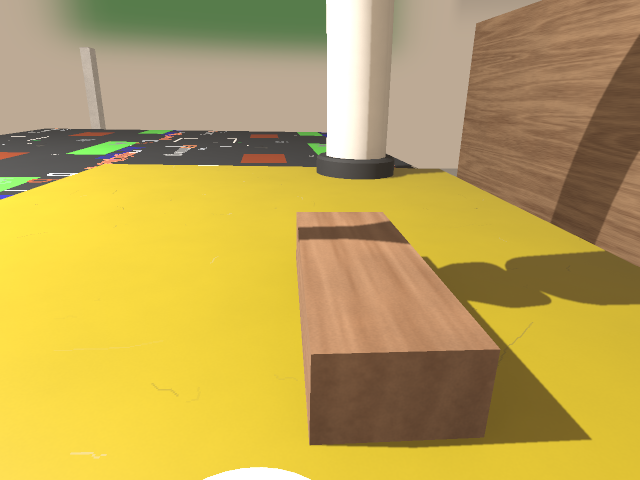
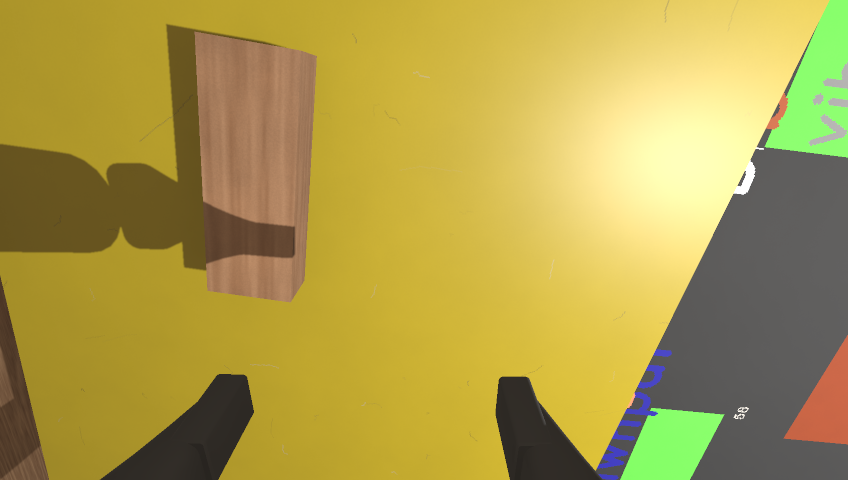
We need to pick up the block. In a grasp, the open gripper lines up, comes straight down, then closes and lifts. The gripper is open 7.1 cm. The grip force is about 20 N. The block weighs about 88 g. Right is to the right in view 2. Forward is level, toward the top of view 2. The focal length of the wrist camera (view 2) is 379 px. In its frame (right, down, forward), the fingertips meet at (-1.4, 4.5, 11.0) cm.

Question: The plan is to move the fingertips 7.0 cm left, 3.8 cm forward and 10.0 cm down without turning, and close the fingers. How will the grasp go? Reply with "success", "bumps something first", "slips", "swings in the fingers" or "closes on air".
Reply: success
